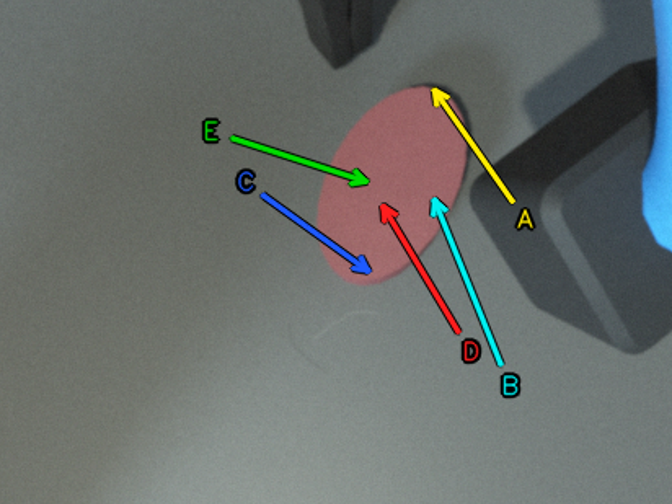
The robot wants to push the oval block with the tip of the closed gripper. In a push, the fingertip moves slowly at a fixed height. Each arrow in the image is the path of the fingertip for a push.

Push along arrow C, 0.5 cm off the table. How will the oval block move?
It slides, and turns counterclockwise by about 35° (seen from above).
